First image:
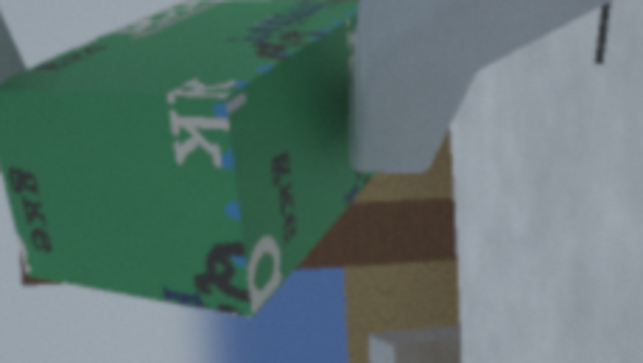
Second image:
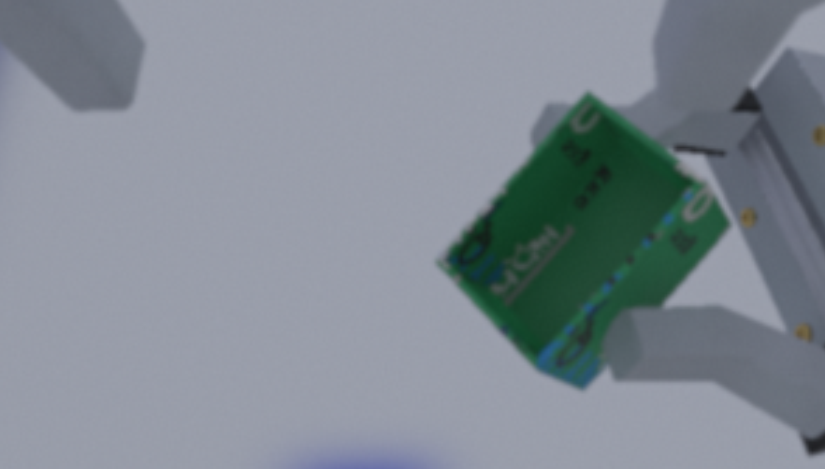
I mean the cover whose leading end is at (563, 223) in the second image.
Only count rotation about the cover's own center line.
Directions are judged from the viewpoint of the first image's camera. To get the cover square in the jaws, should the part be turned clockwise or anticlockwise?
Anticlockwise
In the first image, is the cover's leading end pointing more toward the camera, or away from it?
Away
